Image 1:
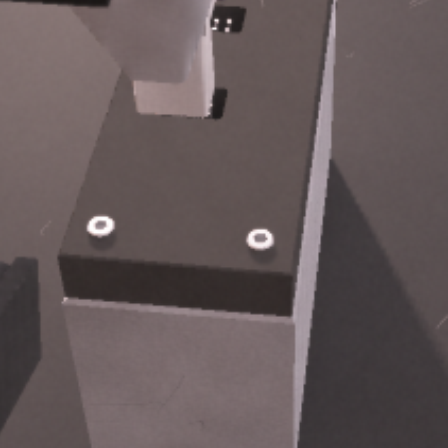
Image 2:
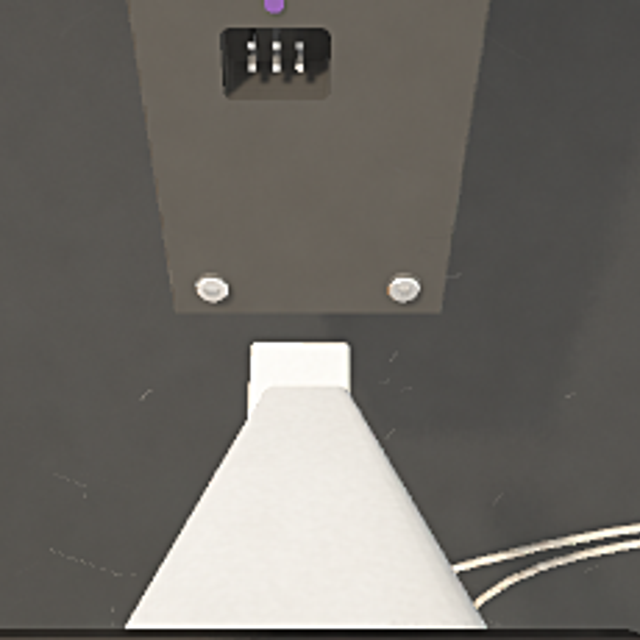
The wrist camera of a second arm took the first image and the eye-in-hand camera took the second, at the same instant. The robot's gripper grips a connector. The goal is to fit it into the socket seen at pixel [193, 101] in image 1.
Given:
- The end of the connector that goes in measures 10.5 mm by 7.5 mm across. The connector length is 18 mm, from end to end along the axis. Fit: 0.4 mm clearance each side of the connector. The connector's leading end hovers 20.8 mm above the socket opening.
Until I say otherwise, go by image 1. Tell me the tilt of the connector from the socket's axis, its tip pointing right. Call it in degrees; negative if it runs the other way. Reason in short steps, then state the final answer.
Tip at (176, 99)
10 mm back along its center line: (170, 46)
If it were straight, that would be at (171, 46)
The difference has a component of 1.0 px left
At about 7.16 px/mm, that's 1.0 / 7.16 = 0.1 mm
Its rear end leans asin(0.1 / 10) = 1° that way, so its tip points right
=> 1

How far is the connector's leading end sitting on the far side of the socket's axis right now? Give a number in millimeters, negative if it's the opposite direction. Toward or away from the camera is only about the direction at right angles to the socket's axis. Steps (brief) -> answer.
Image 1: tip at (176, 99), socket at (193, 101)
Image 2: tip at (300, 363), socket at (276, 65)
Let g be the gap along the axis, d the offset away from image 1's camera, and s the offset to the right in image 1
s ≈ -2.7 mm
In image 1 it looks 0.5 mm out along the axis: 0.75 g + 0.66 d + 0.01 s = 0.5
In image 2 it looks 30.1 mm out along the axis: 0.55 g - 0.81 d - 0.23 s = 30.1
Solving: g = 20.5 mm, d = -22.5 mm
=> -22.5

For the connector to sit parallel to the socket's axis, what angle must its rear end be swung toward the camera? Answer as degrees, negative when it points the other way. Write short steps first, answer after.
Tip at (176, 99)
10 mm back along its center line: (170, 46)
If it were straight, that would be at (171, 46)
The difference has a component of 0.7 px toward the camera
At about 4.46 px/mm, that's 0.7 / 4.46 = 0.2 mm
Its rear end leans asin(0.2 / 10) = 1° that way, so its tip points away from the camera
=> -1

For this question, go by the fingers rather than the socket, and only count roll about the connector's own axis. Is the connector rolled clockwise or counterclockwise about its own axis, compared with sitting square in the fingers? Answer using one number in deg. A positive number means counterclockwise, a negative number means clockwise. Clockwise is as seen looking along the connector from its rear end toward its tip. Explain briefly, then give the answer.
Across its tip, its midline runs from (141, 96) to (211, 101)
Square in the fingers, that would run from (141, 96) to (211, 101)
So it's rolled about 0°
=> 0

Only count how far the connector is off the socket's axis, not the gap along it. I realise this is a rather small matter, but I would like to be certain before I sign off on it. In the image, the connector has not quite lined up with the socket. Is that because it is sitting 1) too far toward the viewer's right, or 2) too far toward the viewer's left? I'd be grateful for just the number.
2

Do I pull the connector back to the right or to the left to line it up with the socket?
right
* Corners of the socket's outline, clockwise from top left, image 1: (166, 83), (228, 88), (221, 119), (156, 115)
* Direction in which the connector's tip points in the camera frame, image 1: [0.00, 0.75, 0.66]
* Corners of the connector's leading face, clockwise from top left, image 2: (251, 340), (349, 341), (346, 385), (254, 384)
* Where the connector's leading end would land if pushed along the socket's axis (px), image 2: (300, 234)
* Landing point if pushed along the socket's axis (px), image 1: (184, 197)
